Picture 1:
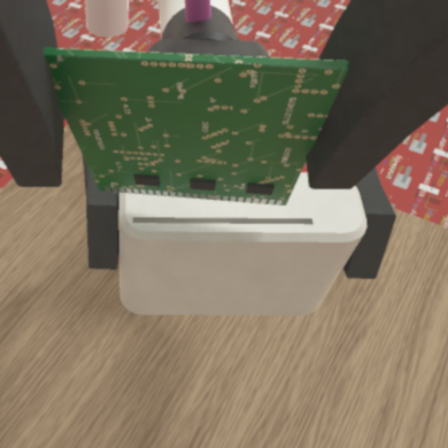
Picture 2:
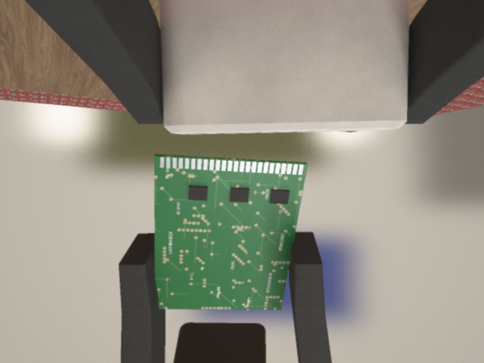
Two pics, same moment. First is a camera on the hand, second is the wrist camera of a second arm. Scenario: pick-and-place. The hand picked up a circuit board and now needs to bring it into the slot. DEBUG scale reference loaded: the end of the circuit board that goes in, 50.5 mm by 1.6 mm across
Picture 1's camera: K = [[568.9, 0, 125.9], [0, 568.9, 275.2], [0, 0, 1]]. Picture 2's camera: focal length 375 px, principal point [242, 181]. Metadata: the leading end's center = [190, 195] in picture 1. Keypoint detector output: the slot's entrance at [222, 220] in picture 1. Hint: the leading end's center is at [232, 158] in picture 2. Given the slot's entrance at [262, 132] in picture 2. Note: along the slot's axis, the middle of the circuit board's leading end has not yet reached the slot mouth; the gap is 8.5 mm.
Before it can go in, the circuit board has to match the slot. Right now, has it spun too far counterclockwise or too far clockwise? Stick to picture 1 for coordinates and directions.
clockwise

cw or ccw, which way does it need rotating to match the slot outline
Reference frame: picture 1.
ccw

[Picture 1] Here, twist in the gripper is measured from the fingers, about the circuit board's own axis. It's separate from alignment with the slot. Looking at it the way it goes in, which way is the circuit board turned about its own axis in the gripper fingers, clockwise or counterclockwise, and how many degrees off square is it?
7° clockwise

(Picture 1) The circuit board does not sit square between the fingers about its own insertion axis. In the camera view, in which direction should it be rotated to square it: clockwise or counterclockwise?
Counterclockwise

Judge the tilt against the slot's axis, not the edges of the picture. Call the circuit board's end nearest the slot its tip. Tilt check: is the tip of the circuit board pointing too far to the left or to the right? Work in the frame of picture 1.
right

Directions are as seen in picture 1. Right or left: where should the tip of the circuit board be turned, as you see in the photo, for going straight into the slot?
left

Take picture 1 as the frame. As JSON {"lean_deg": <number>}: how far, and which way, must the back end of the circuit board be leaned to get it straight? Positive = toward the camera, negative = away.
{"lean_deg": -20}

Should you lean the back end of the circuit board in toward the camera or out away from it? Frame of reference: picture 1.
away

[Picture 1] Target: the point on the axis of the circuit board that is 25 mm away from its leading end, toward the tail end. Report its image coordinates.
[189, 158]

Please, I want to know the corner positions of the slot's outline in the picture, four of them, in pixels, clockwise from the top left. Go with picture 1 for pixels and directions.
[133, 217], [311, 218], [313, 224], [133, 222]

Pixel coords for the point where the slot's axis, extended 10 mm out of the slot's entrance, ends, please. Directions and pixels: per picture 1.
[228, 198]

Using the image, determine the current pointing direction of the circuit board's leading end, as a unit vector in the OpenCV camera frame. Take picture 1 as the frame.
[0.12, 0.21, 0.97]

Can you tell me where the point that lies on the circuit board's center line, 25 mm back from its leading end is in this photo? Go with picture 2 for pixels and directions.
[226, 223]

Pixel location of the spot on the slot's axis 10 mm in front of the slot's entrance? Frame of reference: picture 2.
[262, 162]

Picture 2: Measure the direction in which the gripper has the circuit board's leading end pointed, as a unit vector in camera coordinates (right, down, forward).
[0.09, -0.90, -0.42]

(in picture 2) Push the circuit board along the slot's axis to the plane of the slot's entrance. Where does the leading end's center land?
[232, 132]

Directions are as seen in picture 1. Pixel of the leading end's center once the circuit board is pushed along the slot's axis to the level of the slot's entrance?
[187, 214]
